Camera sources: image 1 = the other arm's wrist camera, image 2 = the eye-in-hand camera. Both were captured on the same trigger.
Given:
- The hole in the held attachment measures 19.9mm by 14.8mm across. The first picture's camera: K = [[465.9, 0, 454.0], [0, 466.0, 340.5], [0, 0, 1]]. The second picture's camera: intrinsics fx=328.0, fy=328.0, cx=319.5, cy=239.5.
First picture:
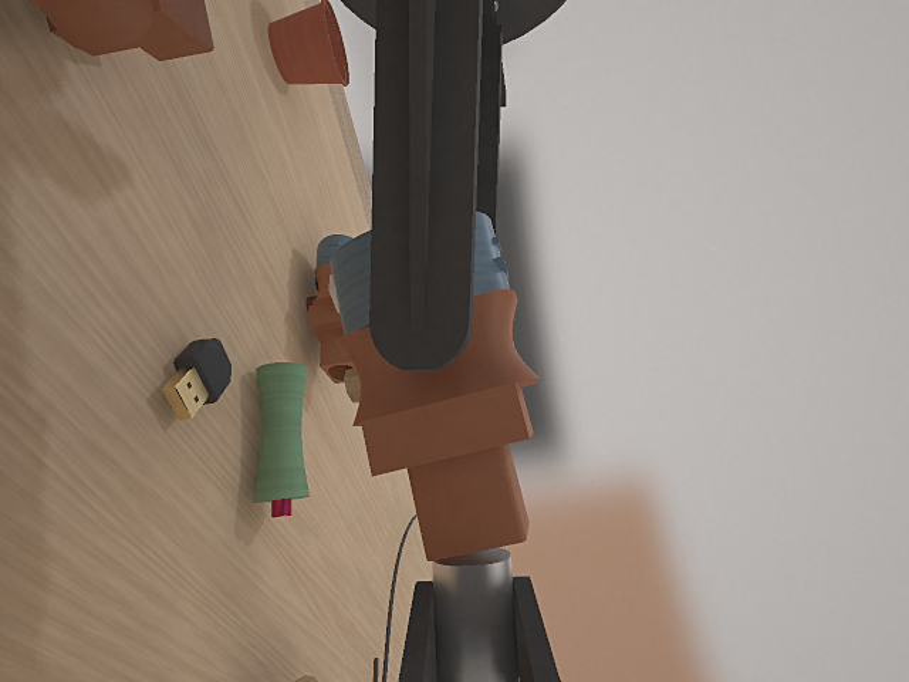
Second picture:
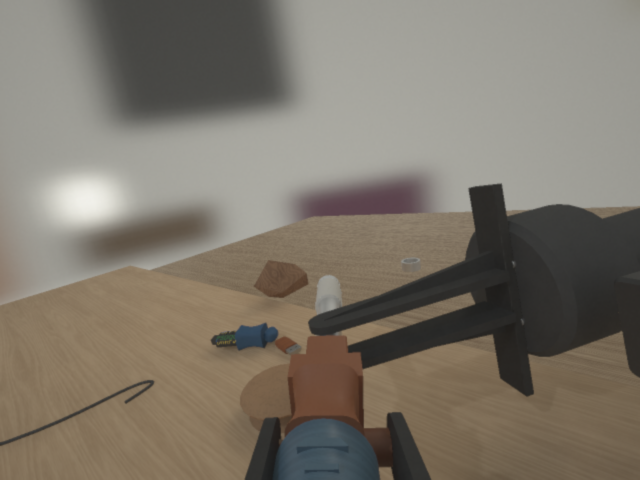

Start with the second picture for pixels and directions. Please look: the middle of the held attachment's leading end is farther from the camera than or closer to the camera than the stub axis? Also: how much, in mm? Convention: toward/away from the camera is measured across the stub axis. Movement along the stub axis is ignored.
2 mm closer
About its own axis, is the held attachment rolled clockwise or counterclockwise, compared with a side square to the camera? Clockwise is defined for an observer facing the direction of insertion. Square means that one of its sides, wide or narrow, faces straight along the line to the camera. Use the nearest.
counterclockwise
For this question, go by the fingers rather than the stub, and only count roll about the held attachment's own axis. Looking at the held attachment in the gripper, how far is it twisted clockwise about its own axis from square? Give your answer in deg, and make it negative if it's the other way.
0
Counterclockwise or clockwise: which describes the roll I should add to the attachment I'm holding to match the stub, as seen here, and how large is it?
Counterclockwise, 10°.
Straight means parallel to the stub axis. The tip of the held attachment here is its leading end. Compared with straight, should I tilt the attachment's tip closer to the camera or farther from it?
Farther from the camera.
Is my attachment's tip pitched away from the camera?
No.
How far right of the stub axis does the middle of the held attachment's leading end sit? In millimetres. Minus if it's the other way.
-1
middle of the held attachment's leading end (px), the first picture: (481, 541)
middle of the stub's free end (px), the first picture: (471, 555)
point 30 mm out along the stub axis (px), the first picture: (464, 429)
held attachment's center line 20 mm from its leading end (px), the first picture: (461, 458)
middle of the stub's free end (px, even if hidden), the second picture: (329, 357)
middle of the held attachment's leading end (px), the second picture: (328, 356)
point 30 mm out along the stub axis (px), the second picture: (329, 395)
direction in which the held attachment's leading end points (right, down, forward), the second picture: [0.03, -0.33, 0.94]
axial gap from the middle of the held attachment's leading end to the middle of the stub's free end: 3 mm
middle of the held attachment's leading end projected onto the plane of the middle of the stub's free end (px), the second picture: (328, 353)
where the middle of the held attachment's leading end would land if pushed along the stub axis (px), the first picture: (481, 555)
